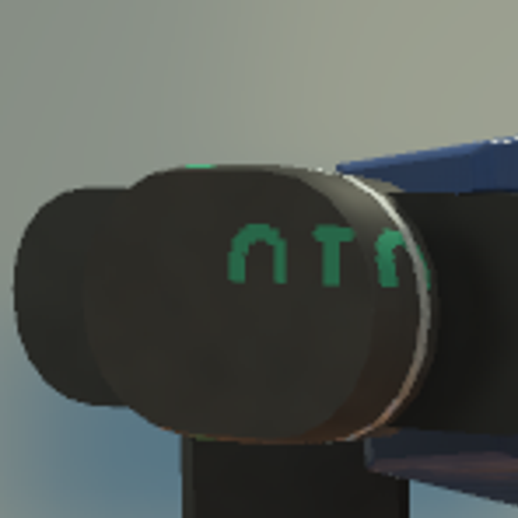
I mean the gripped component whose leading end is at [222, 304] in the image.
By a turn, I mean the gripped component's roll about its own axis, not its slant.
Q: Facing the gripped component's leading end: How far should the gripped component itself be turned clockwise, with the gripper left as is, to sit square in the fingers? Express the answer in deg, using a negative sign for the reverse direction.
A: -7

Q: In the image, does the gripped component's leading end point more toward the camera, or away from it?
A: toward
